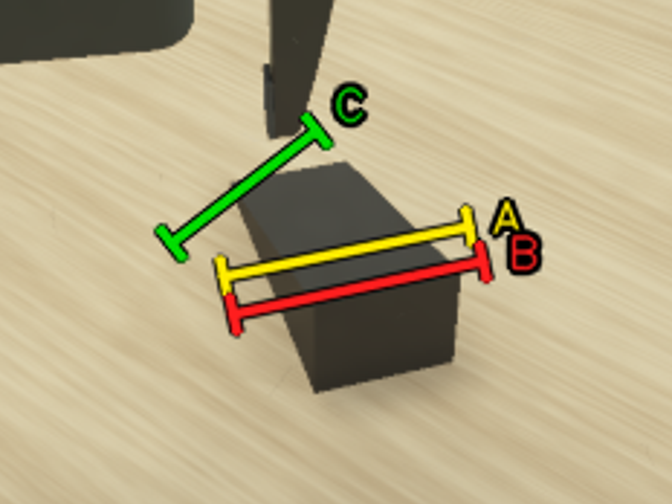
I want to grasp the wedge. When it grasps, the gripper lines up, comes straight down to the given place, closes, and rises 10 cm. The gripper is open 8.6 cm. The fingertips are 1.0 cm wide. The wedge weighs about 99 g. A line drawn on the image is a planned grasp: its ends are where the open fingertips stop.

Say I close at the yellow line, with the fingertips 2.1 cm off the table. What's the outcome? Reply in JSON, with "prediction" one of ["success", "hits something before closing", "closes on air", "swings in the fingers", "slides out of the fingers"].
{"prediction": "success"}
